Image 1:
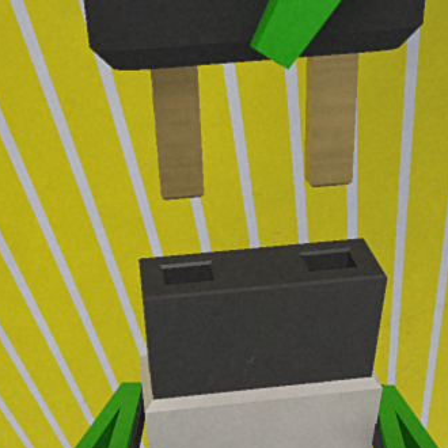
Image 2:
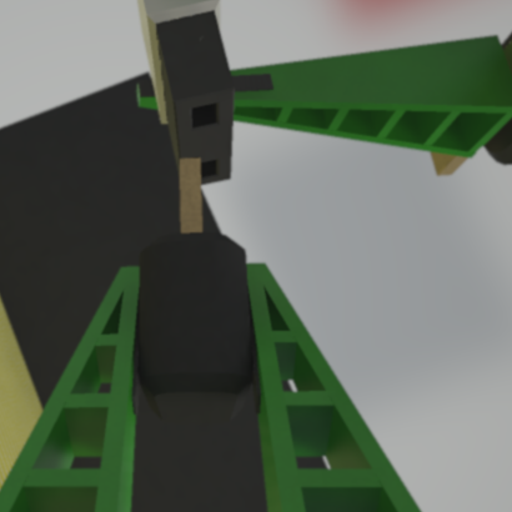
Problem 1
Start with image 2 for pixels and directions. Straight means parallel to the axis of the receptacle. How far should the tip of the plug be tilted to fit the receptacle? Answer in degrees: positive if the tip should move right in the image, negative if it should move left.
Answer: -10°
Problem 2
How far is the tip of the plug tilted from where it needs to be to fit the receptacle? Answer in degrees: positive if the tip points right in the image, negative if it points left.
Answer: +10°
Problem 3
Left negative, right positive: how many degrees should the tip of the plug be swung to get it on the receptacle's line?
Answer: -10°
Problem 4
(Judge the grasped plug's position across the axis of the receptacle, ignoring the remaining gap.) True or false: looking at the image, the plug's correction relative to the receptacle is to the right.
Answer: True
